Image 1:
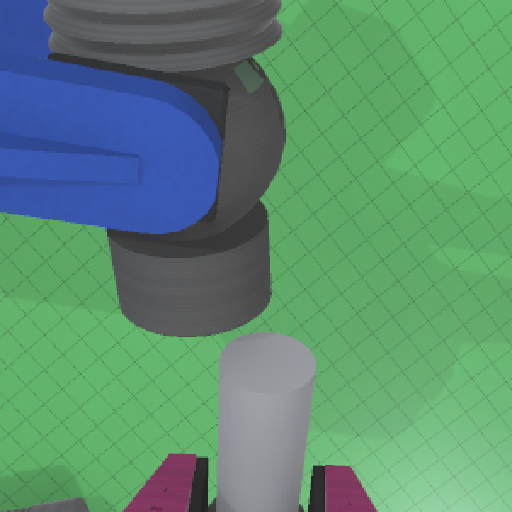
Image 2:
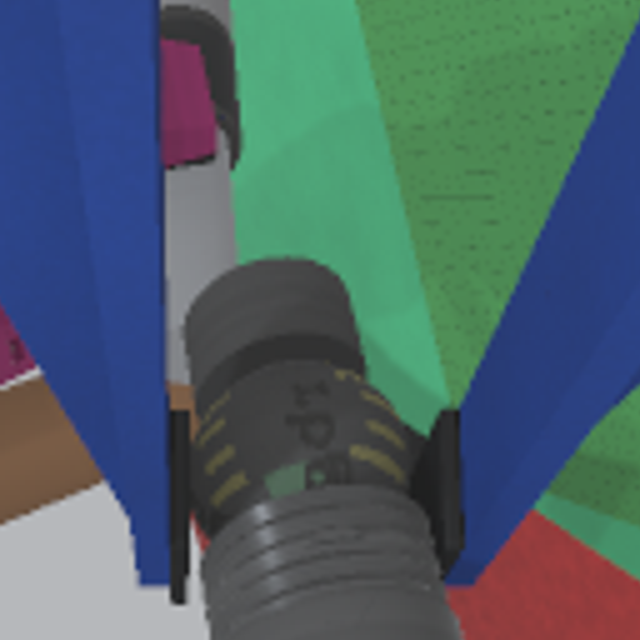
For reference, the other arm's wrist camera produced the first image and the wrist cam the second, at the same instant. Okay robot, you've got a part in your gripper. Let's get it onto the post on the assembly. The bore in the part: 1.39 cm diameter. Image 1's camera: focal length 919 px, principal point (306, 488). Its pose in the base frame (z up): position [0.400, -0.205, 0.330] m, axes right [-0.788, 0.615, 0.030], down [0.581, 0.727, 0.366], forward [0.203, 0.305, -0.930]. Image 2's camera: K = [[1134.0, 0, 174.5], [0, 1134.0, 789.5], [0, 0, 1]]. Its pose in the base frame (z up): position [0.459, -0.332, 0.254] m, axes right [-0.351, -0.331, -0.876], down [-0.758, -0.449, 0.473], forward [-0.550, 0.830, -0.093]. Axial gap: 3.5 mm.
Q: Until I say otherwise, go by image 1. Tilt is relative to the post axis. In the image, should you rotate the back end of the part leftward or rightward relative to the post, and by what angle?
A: Rightward, 5.8°
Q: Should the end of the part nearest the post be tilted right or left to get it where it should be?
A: left
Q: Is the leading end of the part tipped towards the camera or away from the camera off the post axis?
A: Towards
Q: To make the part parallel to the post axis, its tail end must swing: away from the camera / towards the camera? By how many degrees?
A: Towards, 4.8°
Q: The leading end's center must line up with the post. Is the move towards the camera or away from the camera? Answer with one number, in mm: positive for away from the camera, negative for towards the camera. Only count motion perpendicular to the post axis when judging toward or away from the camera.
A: -9.0
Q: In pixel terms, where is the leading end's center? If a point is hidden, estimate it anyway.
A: (196, 296)
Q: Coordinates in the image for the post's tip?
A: (268, 362)
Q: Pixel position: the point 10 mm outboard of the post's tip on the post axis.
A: (272, 300)
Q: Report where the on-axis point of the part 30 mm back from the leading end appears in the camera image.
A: (170, 66)
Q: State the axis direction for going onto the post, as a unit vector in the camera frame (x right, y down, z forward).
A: [-0.09, 0.68, 0.73]
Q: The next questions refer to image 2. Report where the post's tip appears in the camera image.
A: (196, 354)
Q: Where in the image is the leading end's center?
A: (266, 322)
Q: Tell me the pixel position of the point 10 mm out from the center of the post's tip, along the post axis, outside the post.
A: (200, 422)
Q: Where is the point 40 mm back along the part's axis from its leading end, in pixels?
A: (324, 607)
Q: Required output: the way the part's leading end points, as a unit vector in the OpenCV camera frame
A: [-0.13, -0.93, 0.35]
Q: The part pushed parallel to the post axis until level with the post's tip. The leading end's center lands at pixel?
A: (264, 297)
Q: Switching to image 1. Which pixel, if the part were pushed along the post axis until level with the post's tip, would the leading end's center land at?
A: (196, 317)
